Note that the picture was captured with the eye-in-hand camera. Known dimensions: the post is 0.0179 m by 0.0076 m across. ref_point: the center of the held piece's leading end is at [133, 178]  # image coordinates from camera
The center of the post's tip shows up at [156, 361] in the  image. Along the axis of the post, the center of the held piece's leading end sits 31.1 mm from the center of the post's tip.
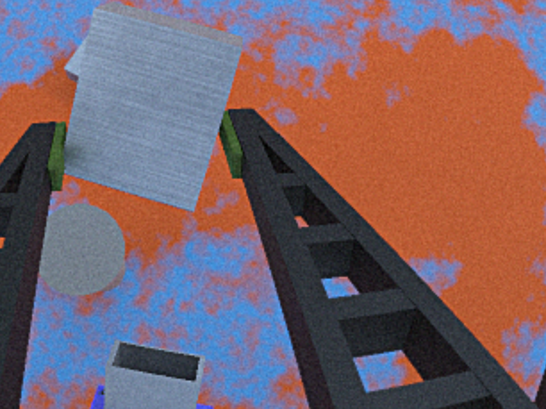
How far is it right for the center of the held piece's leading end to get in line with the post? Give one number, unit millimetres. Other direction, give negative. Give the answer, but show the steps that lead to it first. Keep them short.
Leading end at [133, 178], post at [156, 361]
Gap along the axis ≈ 31.1 mm
Pushed straight on, it lands at [123, 309]
Its miss has a component of 37.4 px left
Scale that way ≈ 5.05 px/mm
Offset = 37.4 / 5.05 = 7.4 mm
Final answer: 7.4
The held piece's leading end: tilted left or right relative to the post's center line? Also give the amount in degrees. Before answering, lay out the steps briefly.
Leading end at [133, 178]
20 mm back along its center line: [160, 72]
If it were straight, that would be at [140, 72]
The difference has a component of 19.1 px right
At about 5.99 px/mm, that's 19.1 / 5.99 = 3.2 mm
Its tail end leans asin(3.2 / 20) = 9° that way, so its leading end points left
Final answer: 9 degrees left
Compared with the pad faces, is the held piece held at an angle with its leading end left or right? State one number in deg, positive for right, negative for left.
-17
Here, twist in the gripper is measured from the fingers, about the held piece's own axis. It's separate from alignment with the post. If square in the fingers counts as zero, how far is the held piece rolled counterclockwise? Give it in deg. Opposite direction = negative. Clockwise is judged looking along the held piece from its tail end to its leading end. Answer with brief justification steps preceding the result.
Across its leading end, its midline runs from [70, 160] to [197, 197]
Square in the fingers, that would run from [67, 165] to [196, 192]
So it's rolled about 12° clockwise
Final answer: -12
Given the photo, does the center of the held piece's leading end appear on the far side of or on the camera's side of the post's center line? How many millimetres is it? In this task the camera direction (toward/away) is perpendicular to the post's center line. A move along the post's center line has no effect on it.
14.2 mm to the far side
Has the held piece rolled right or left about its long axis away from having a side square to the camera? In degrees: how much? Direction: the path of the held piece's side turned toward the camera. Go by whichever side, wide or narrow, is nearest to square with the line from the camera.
6 degrees left
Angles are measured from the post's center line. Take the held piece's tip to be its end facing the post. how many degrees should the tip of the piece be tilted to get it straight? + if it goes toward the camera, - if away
-5°
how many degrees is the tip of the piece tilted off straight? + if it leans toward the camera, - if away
+5°
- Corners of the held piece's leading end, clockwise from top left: [80, 148], [200, 183], [193, 213], [59, 173]
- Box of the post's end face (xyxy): [105, 339, 205, 384]
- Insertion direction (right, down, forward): [-0.07, 0.90, 0.43]
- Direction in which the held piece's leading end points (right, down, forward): [-0.23, 0.91, 0.35]
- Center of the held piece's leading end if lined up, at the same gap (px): [173, 225]
